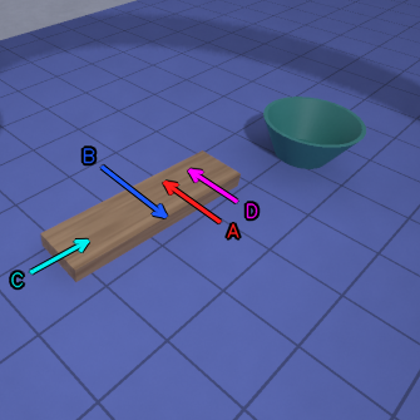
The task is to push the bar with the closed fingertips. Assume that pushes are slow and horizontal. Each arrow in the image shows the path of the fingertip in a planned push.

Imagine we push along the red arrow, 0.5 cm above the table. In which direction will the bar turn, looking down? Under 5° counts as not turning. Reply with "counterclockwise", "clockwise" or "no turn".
counterclockwise
